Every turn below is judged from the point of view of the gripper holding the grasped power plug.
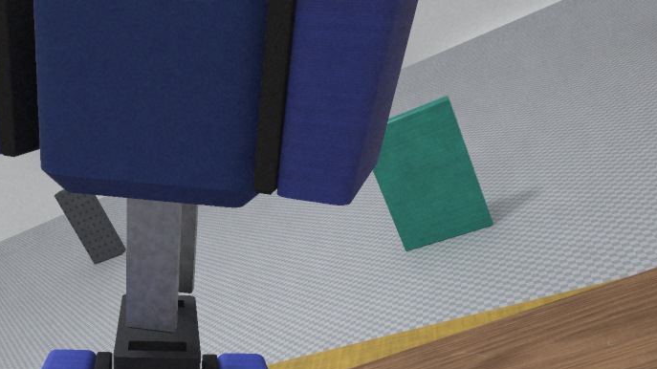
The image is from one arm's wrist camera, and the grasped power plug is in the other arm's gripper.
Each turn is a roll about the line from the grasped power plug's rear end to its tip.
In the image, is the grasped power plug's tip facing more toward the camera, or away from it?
away
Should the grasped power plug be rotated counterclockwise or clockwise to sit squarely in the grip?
clockwise
